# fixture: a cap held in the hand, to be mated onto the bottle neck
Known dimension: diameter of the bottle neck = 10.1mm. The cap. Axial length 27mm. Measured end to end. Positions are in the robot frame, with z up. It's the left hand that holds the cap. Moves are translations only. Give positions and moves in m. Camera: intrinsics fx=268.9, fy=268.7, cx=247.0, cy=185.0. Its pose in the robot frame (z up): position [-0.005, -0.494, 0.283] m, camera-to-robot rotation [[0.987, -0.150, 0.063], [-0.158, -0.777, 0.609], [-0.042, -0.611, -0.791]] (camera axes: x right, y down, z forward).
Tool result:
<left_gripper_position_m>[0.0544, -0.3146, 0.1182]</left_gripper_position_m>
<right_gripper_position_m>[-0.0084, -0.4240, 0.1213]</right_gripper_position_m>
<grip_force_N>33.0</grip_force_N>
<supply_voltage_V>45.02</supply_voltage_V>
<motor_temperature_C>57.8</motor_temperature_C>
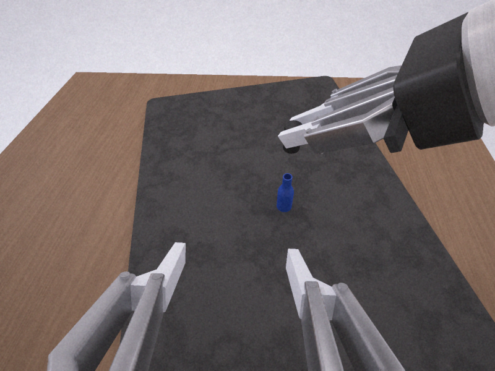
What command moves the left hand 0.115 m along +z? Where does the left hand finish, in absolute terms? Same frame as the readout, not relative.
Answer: [0.0544, -0.3146, 0.2332]
